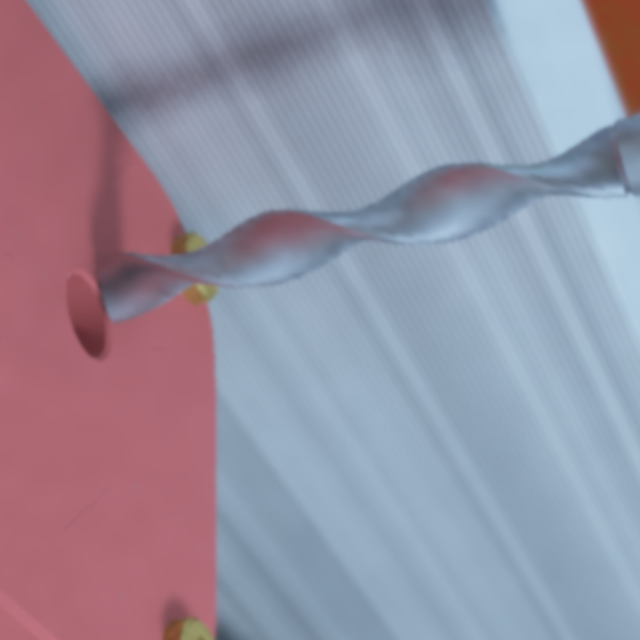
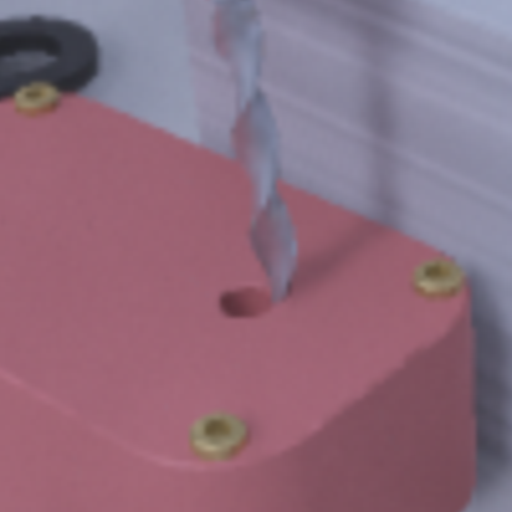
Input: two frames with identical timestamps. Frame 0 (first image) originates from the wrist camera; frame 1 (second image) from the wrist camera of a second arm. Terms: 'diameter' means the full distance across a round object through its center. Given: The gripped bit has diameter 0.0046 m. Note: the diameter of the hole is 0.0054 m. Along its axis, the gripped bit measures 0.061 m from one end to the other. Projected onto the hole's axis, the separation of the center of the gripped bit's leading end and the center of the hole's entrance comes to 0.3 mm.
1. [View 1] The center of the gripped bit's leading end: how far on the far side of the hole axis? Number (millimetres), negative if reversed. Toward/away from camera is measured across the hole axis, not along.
+3.4
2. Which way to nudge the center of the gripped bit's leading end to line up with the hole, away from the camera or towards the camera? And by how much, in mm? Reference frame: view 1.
towards, 3.4 mm
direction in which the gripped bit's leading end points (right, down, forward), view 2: [0.09, 0.78, 0.62]
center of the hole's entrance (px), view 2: (246, 300)
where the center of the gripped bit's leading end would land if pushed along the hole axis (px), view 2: (280, 292)
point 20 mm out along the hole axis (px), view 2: (226, 126)
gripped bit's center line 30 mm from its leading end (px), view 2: (236, 28)
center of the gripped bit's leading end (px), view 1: (108, 289)
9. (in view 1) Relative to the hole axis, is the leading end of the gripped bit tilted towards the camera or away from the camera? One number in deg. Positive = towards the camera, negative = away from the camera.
-3
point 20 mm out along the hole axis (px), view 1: (386, 224)
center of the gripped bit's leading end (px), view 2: (280, 289)
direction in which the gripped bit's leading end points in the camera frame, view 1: [-0.90, 0.25, 0.36]
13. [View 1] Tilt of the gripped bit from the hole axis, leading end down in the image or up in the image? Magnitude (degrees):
up, 3°
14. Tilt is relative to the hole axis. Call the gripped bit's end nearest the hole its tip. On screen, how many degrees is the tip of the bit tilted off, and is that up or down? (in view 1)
3°, up
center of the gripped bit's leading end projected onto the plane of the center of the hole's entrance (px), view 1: (104, 290)
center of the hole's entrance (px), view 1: (89, 314)
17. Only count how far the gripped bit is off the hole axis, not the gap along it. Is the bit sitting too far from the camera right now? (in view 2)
Yes
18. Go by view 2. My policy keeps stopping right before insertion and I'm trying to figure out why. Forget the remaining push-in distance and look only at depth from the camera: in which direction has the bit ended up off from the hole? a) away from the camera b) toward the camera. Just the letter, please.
a
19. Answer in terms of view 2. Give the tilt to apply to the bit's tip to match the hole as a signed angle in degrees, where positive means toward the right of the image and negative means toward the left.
-3°
